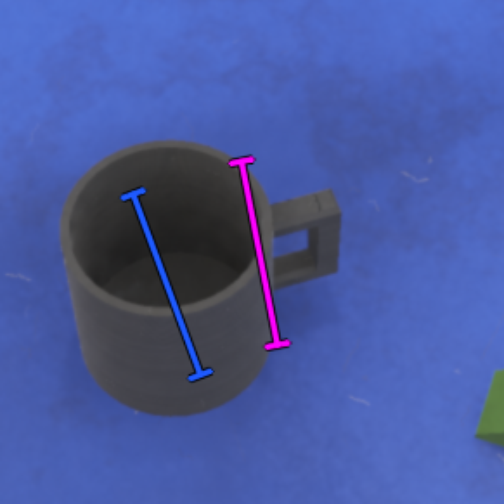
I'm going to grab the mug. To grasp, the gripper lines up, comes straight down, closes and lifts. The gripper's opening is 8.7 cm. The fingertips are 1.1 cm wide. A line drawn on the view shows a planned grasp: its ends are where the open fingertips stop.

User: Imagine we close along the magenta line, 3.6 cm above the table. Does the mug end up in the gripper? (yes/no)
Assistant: yes
